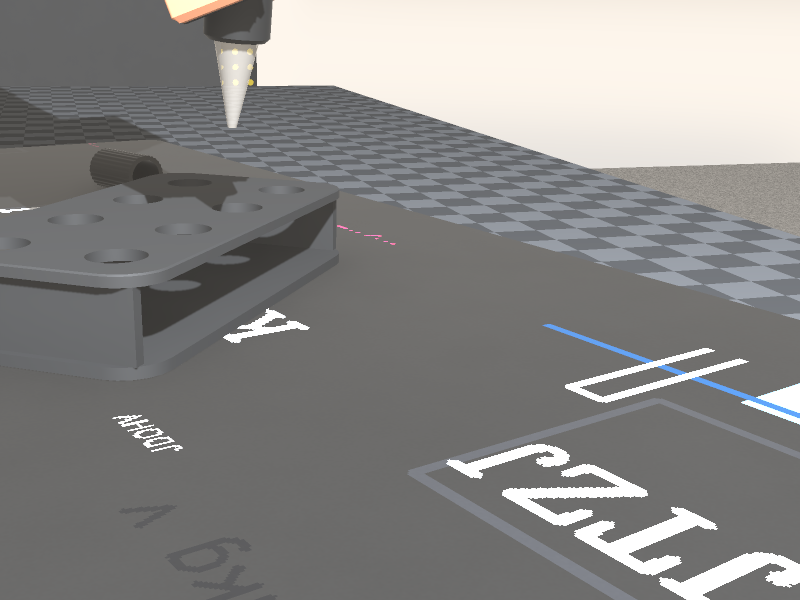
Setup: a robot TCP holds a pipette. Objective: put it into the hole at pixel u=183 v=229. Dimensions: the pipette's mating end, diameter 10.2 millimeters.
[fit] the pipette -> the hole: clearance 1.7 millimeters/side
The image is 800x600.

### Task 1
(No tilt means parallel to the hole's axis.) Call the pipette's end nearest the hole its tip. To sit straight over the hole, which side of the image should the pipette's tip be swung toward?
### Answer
Right

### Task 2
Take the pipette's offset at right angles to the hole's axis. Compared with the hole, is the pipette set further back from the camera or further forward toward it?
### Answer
Further forward

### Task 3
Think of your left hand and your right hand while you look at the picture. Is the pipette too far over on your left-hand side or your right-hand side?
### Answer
It's too far over on the right-hand side.

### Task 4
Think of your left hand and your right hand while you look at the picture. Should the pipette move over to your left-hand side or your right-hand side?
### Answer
It should move over to the left-hand side.

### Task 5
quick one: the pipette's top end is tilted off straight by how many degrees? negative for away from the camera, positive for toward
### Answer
+5°

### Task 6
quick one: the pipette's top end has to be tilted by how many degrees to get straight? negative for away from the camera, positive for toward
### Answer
-5°

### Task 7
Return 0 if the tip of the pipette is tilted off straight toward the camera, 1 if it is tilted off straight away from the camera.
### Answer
1
